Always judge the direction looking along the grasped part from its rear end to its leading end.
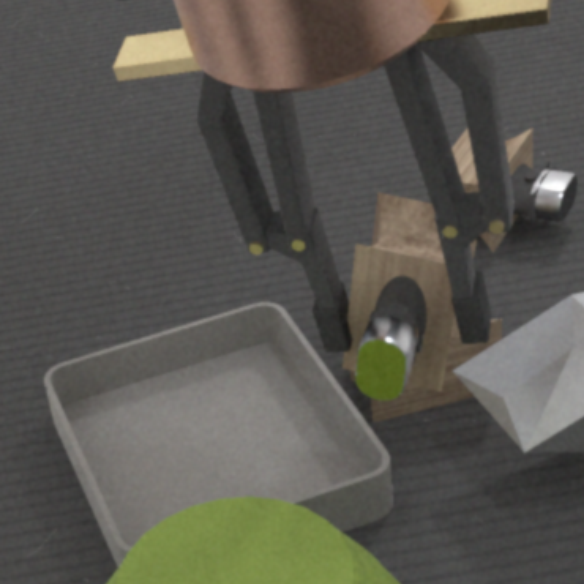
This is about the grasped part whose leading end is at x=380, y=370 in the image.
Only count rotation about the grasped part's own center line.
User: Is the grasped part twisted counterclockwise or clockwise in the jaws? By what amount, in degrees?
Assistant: 17° counterclockwise
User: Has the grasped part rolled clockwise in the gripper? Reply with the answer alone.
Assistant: no
